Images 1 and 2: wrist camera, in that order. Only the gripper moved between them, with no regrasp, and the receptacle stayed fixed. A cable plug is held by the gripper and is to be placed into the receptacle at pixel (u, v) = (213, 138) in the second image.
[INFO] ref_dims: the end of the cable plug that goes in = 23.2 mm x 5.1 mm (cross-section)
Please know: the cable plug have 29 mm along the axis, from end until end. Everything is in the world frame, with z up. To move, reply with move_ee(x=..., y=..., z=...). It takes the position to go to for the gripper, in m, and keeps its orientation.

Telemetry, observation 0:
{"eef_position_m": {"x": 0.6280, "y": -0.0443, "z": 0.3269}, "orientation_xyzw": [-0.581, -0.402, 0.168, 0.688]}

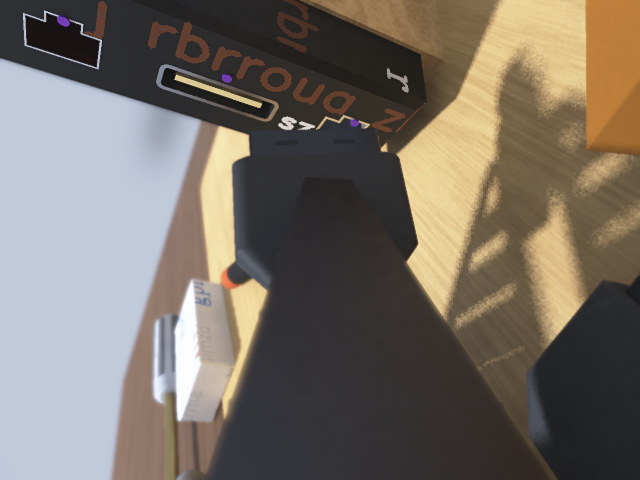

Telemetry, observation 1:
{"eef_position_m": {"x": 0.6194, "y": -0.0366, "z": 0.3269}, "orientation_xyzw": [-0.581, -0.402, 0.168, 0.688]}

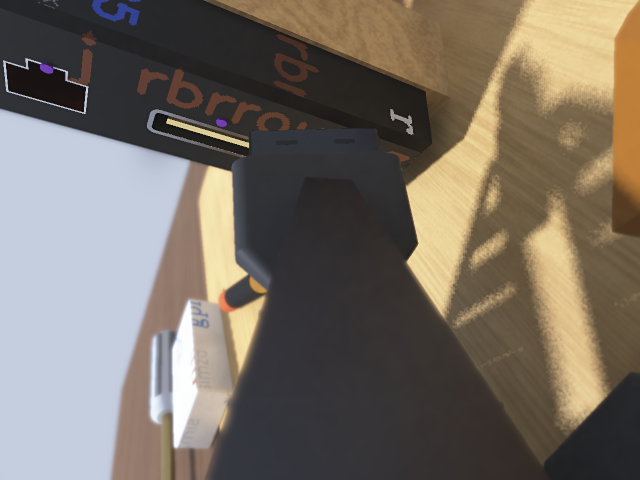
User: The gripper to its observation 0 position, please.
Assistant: move_ee(x=0.6280, y=-0.0443, z=0.3269)
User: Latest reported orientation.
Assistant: [-0.581, -0.402, 0.168, 0.688]
